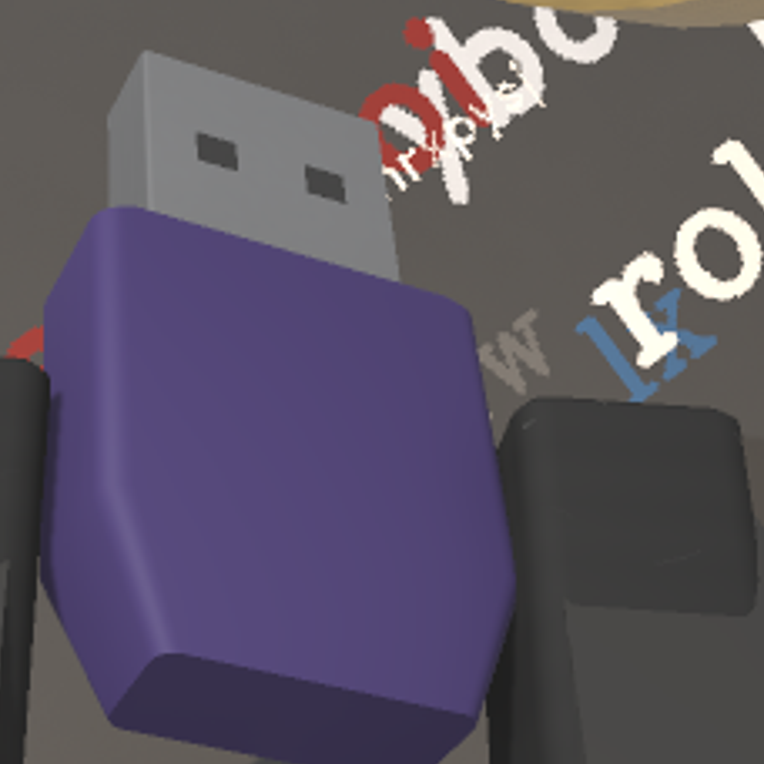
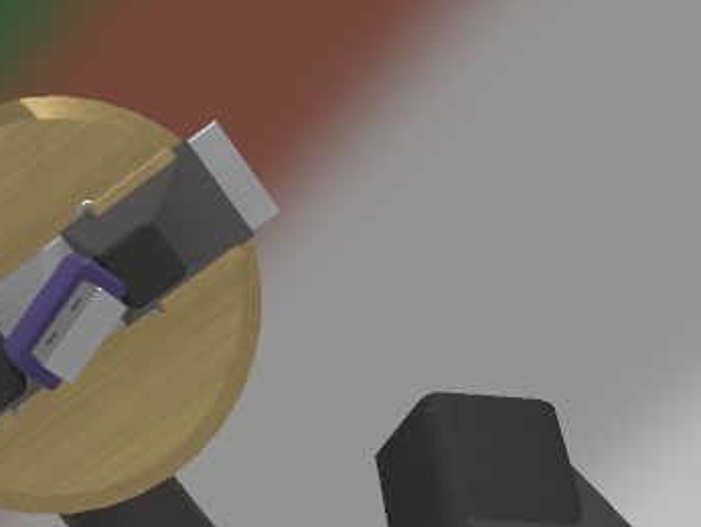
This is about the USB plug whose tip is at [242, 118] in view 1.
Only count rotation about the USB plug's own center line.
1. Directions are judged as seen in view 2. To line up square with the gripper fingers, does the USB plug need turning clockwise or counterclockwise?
clockwise
